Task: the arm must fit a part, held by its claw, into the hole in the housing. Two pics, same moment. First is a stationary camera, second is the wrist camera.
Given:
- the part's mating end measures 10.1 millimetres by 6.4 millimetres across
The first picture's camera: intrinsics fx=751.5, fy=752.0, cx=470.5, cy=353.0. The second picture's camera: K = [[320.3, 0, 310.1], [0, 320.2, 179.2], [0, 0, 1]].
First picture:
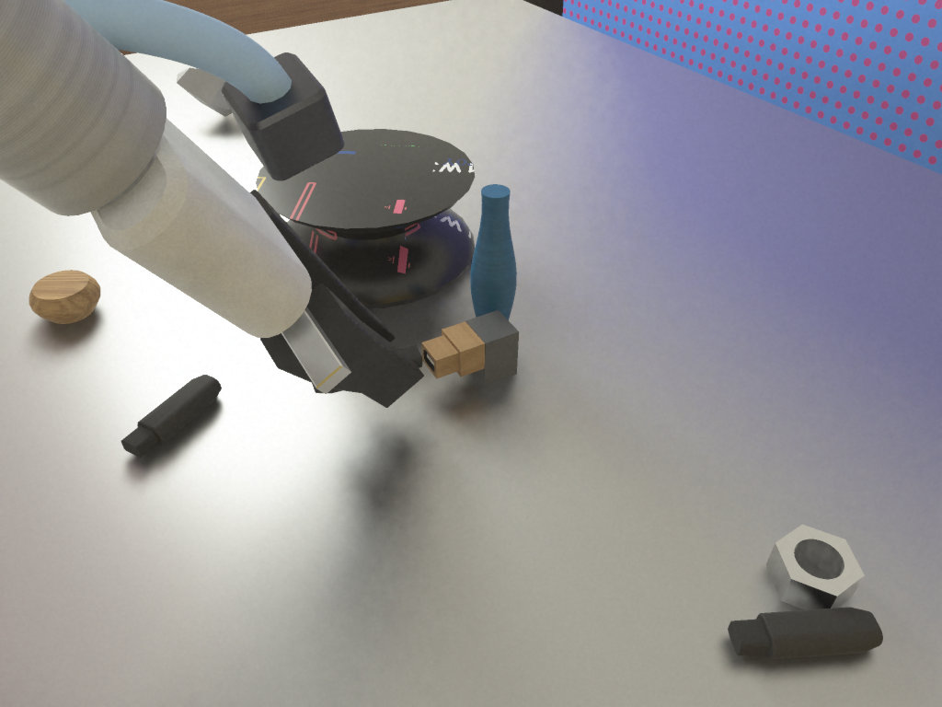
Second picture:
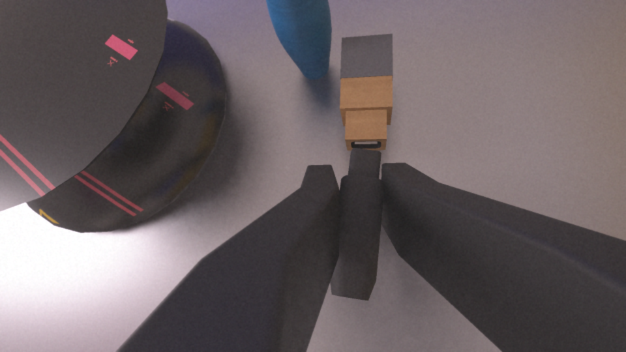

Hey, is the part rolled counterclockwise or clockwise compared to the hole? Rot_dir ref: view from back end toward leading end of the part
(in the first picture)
Clockwise
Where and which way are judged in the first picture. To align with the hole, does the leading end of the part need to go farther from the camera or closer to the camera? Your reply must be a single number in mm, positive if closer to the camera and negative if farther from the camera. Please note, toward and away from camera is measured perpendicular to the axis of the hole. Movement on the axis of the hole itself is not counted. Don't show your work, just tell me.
-3.4
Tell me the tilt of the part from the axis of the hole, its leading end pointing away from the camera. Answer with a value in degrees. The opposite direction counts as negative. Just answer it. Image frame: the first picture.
-2
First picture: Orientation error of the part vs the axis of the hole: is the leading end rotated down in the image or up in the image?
Down
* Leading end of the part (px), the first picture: [418, 355]
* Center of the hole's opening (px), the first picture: [429, 360]
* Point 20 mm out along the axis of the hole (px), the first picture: [388, 374]
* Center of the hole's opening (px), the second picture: [365, 145]
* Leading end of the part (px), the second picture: [365, 152]
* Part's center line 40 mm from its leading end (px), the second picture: [352, 271]
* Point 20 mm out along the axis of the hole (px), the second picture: [365, 198]
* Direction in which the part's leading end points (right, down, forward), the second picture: [0.15, -0.94, 0.29]
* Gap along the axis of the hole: 4.9 mm
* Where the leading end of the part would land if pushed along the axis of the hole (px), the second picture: [365, 139]
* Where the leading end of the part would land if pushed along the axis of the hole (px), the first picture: [428, 352]
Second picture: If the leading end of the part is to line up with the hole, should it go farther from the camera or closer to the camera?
Farther
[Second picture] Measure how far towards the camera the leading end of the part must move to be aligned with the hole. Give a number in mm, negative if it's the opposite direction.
-5.0
